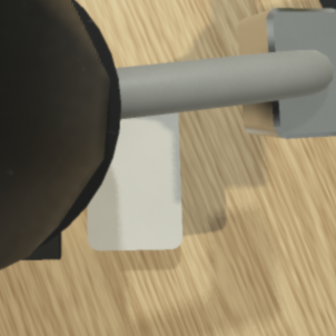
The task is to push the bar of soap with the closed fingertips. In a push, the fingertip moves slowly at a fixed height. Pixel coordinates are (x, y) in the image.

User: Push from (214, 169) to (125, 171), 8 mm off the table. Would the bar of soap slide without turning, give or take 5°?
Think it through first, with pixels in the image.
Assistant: In the image, it goes mostly left.
The center of mass is at (133, 171).
The push's line passes through the center of mass.
Pushing left, through the center of mass, slides it with almost no turn.
Answer: Yes.
